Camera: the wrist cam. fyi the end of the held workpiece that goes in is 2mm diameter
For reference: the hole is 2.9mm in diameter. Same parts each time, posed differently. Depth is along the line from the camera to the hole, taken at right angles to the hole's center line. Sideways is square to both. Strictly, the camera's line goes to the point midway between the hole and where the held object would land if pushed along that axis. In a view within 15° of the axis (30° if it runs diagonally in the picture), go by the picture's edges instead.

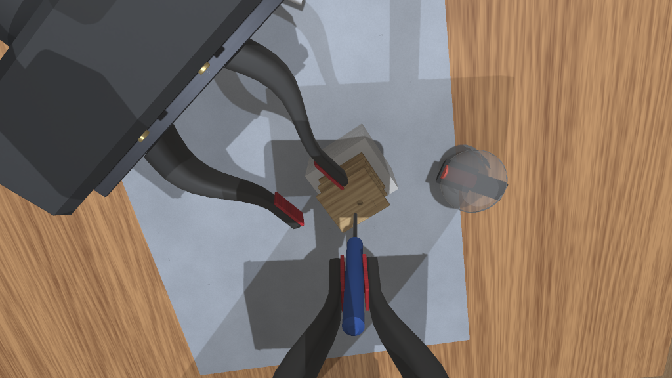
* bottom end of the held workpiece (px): x=355, y=212

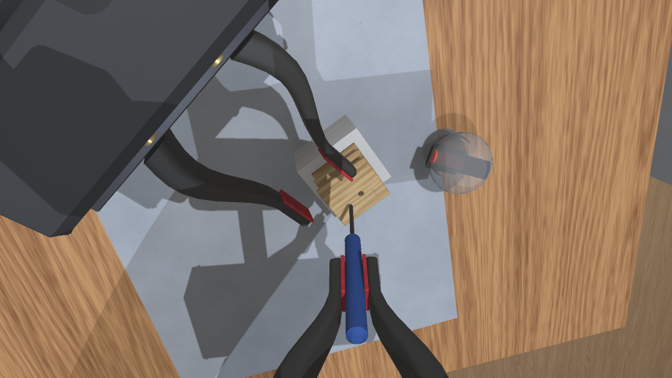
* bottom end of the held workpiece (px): x=350, y=204
